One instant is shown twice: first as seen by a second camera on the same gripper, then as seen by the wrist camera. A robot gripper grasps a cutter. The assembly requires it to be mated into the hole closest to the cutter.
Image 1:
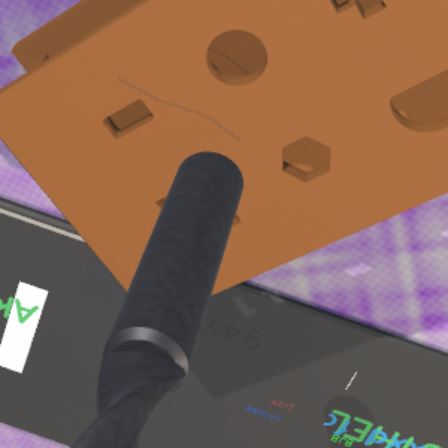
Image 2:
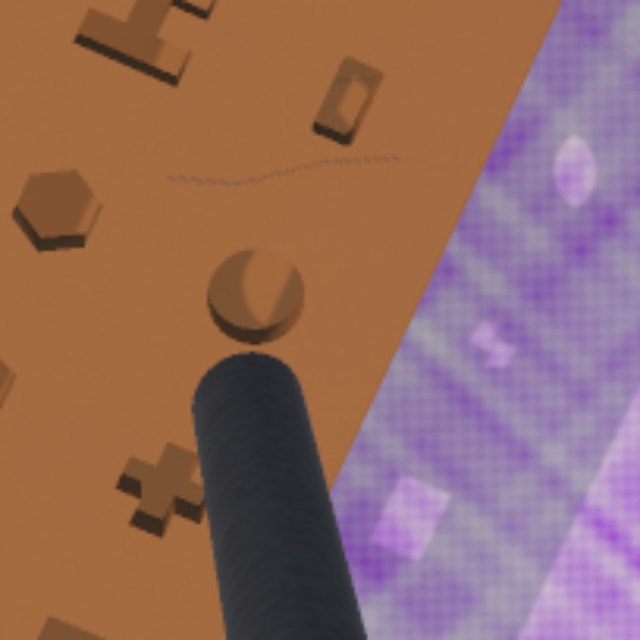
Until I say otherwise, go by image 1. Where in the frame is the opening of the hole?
[236, 58]
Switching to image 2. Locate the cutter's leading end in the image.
[246, 400]
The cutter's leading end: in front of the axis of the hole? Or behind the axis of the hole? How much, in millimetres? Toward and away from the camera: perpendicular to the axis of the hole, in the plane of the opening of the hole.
In front, 4 mm
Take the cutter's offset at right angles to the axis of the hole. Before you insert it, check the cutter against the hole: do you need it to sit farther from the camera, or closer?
Farther
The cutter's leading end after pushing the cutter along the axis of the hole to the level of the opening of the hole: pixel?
[239, 256]
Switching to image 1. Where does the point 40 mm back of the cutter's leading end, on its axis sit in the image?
[134, 391]
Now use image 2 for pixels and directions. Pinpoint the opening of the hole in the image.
[256, 296]
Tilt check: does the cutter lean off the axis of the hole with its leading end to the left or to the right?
Left
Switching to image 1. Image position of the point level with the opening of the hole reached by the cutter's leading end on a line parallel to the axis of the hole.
[231, 83]
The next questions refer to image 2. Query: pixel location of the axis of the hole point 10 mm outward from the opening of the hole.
[259, 351]
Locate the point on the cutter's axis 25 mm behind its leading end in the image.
[289, 609]
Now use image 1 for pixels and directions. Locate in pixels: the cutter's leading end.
[210, 178]
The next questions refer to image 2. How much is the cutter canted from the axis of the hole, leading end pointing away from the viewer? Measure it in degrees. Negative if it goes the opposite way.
-1
